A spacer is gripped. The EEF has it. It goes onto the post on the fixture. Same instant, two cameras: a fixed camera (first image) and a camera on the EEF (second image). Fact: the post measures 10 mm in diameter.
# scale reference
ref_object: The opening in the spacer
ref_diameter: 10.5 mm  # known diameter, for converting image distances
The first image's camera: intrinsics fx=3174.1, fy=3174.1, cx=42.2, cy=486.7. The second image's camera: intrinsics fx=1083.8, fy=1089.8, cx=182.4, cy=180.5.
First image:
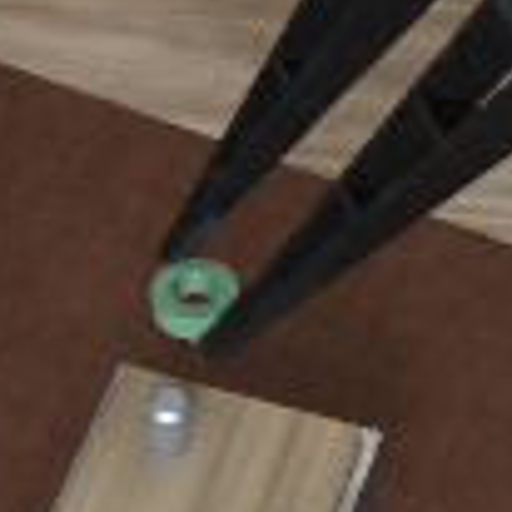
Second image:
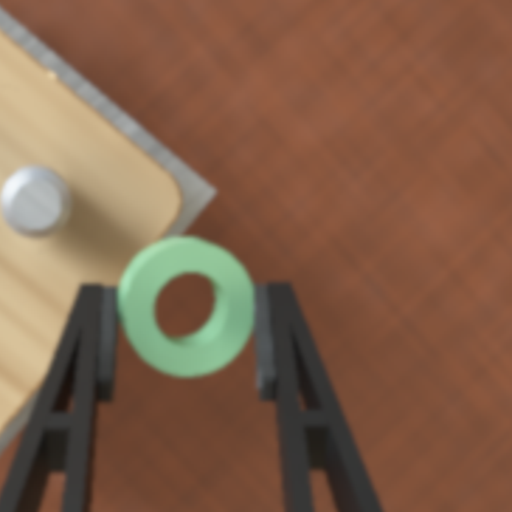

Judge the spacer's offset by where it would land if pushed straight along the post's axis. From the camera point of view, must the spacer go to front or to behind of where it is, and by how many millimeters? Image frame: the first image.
To front, 24 mm
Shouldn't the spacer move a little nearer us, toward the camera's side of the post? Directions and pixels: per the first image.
Yes
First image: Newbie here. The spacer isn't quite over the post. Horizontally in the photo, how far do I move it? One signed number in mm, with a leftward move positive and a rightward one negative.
+5 mm
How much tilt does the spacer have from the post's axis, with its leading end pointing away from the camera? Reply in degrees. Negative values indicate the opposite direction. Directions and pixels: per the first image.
-4
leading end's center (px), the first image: (195, 310)
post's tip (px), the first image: (169, 400)
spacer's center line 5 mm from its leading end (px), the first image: (195, 293)
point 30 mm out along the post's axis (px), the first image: (170, 306)
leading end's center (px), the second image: (180, 301)
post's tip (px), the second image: (36, 204)
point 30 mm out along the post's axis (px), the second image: (34, 224)
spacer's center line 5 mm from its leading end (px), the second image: (188, 307)
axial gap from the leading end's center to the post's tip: 2 mm
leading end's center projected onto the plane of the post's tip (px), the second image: (179, 299)
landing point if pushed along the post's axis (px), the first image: (195, 315)
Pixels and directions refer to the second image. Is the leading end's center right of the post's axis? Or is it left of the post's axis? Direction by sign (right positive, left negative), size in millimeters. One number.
20
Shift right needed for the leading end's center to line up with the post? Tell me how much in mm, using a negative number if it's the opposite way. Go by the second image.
-20
